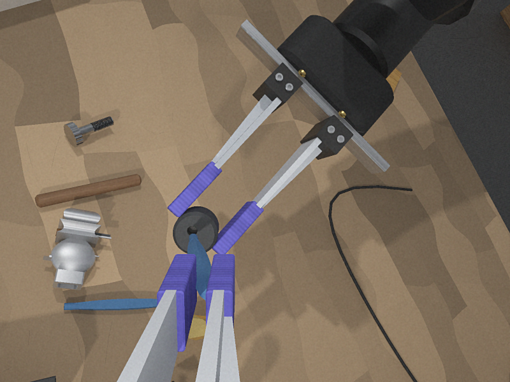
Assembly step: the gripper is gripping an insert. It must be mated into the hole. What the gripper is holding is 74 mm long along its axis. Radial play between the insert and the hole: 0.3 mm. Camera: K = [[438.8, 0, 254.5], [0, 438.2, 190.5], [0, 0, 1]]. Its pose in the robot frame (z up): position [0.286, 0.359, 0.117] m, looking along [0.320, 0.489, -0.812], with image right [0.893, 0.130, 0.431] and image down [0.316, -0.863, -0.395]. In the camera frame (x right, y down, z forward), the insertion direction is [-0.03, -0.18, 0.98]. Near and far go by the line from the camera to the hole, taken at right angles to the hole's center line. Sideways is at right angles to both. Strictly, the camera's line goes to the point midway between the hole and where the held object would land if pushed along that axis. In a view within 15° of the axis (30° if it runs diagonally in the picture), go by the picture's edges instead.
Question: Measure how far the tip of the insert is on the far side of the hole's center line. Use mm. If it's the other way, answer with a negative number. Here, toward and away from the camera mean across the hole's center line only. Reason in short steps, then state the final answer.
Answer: Tip at (193, 237), hole at (192, 231)
Gap along the axis ≈ 10.5 mm
Pushed straight in, it lands at (195, 232)
Its miss has a component of 0.2 px farther from the camera
Scale that way ≈ 1.78 px/mm
Offset = 0.2 / 1.78 = 0.1 mm
Answer: 0.1
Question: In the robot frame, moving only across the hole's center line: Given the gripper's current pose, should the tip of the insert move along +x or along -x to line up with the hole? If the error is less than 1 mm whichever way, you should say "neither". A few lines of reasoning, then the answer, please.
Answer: Move right ≈ -1.9 mm, along [0.97, -0.16, 0.17]
Move farther from the camera ≈ -0.1 mm, along [-0.01, -0.76, -0.65]
x: -1.9 × 0.97 + -0.1 × -0.01 = -1.8 mm
Answer: -x
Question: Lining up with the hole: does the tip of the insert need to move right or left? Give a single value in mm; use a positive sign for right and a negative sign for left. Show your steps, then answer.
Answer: Tip at (193, 237), hole at (192, 231)
Gap along the axis ≈ 10.5 mm
Pushed straight in, it lands at (195, 232)
Its miss has a component of 3.4 px right
Scale that way ≈ 1.85 px/mm
Offset = 3.4 / 1.85 = 1.8 mm
Answer: -1.8
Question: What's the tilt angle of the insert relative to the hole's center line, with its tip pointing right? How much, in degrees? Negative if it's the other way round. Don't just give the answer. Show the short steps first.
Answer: Tip at (193, 237)
50 mm back along its center line: (201, 271)
If it were straight, that would be at (179, 272)
The difference has a component of 20.0 px right
At about 2.45 px/mm, that's 20.0 / 2.45 = 8.2 mm
Its rear end leans asin(8.2 / 50) = 9° that way, so its tip points left
Answer: -9
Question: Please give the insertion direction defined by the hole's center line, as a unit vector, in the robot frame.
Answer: [0.24, 0.63, -0.74]
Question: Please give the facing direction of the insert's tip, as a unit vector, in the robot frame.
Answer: [0.07, 0.60, -0.80]
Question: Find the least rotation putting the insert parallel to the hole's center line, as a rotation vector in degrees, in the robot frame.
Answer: [4, -8, -5]
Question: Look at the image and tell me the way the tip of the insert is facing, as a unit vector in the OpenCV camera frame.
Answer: [-0.20, -0.18, 0.96]
